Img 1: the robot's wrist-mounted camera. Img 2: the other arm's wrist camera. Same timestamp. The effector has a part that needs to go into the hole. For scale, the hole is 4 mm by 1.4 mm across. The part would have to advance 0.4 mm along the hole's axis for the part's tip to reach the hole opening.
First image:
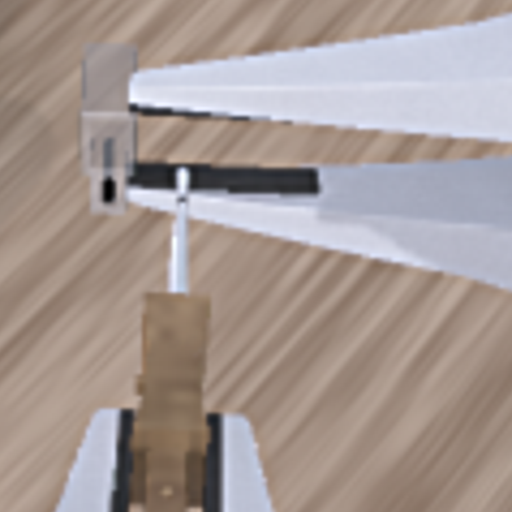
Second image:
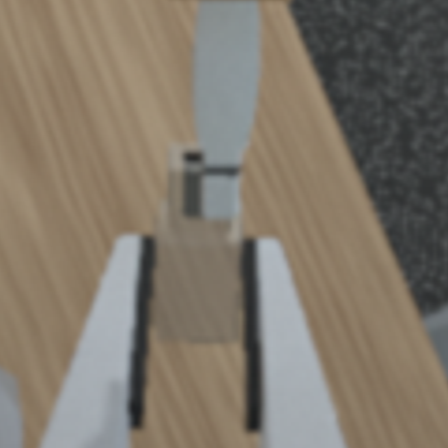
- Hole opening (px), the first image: (108, 191)
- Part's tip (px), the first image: (183, 180)
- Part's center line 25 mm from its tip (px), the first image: (176, 305)
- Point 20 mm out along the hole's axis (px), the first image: (107, 290)
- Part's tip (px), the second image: (219, 214)
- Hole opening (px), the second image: (200, 157)
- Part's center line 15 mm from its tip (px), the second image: (224, 104)
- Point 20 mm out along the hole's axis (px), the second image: (204, 16)
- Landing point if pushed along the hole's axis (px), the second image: (219, 217)
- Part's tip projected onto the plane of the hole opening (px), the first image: (183, 178)

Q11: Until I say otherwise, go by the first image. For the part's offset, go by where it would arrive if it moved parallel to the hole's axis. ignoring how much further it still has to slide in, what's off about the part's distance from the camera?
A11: it's too close

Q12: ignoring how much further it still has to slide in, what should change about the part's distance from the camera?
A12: make it farther

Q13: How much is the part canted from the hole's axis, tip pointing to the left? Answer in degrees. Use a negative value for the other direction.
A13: -4

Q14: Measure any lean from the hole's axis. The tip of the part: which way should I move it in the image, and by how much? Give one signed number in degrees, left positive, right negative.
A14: 4°

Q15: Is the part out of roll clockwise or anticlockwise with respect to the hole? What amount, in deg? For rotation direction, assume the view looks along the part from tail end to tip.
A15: Unclear from this view: probably between 12° clockwise and 22° anticlockwise. I'd look again from closer, or from another side.

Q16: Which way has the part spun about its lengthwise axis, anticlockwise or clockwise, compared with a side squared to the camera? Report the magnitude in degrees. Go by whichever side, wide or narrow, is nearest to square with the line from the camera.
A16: Can't tell exactly from this view: probably between 30° clockwise and 11° anticlockwise. I'd look again from closer, or from another side.

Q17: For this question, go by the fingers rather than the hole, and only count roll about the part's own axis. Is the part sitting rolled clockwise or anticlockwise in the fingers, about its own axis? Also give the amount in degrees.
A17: Can't tell exactly from this view: somewhere between 16° clockwise and 18° anticlockwise. A closer look or another angle would help.
